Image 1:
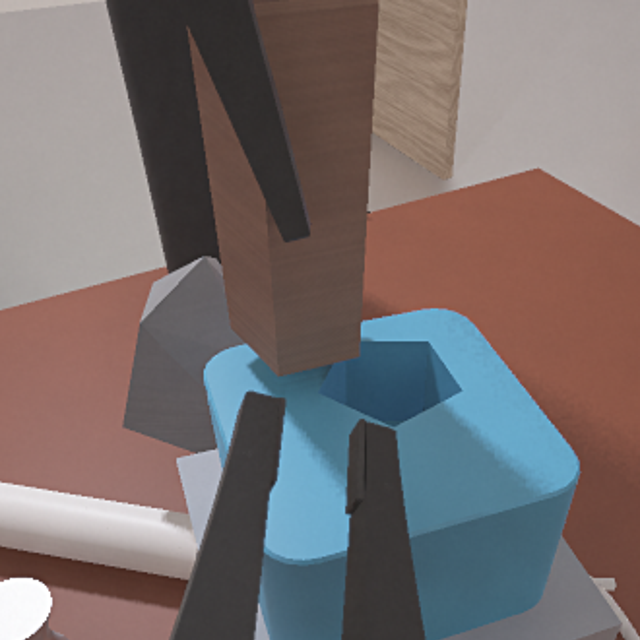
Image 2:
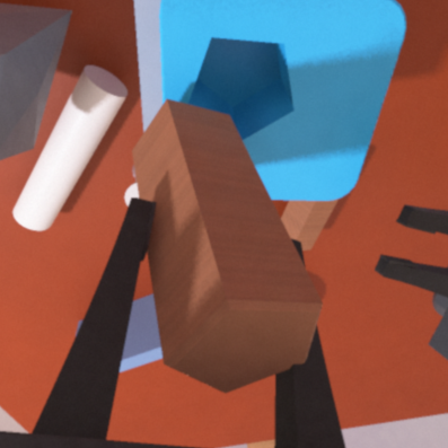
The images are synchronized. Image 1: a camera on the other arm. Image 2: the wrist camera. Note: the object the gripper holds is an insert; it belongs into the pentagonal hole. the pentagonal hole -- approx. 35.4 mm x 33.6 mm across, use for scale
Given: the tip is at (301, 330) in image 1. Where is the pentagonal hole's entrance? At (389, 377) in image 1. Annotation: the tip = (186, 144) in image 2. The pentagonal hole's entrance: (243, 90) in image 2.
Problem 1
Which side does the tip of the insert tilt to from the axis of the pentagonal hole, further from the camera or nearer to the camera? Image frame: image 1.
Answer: further
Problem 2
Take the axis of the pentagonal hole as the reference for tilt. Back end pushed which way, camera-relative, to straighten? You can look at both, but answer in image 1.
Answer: Away from the camera.
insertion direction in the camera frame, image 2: [-0.12, -0.69, 0.72]
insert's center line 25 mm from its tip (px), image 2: (200, 188)
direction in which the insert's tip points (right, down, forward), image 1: [-0.07, 0.58, 0.81]
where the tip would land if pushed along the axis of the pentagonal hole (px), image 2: (186, 136)
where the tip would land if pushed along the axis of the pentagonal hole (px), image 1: (302, 349)
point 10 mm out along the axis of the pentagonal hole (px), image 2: (246, 103)
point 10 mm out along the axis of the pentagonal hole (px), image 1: (390, 344)
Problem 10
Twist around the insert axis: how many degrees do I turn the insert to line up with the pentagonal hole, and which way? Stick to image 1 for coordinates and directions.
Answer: 16°, counterclockwise
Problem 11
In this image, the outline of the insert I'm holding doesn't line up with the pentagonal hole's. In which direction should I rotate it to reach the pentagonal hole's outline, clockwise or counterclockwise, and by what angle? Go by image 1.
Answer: Counterclockwise, 16°.
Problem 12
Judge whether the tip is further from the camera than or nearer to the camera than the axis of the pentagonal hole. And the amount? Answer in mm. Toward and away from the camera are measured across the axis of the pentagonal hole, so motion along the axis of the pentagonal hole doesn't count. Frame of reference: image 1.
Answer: 12.2 mm further
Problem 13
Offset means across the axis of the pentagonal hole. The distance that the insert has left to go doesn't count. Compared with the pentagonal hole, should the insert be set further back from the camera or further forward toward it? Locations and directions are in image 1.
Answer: Further forward
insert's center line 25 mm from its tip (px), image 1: (298, 250)
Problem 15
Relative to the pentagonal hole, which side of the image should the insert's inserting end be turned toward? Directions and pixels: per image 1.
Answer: Right
